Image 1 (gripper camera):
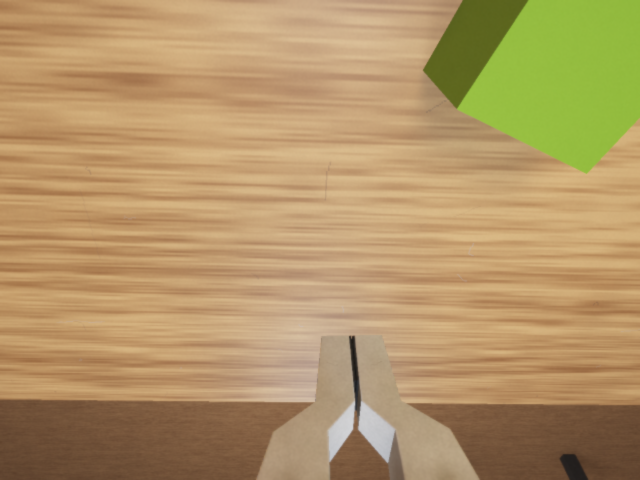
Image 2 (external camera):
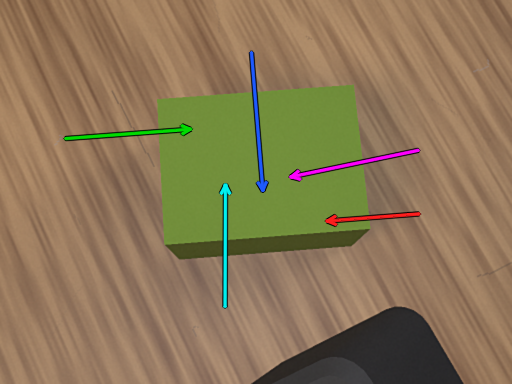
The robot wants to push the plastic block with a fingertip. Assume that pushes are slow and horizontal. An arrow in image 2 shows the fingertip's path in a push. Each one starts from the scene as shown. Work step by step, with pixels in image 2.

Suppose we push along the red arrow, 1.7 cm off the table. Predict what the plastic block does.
Center of mass: (261, 177)
Path: (418, 213) to (327, 221)
Looking along the push, its line passes 1.6 cm left of the center of mass.
Pushing on the left turns it clockwise.
Answer: It slides, and turns clockwise by about 5° (seen from above).

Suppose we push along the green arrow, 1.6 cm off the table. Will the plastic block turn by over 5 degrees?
Center of mass: (261, 177)
Path: (65, 138) to (190, 129)
Looking along the push, its line passes 2.1 cm left of the center of mass.
Pushing on the left turns it clockwise.
Answer: Yes
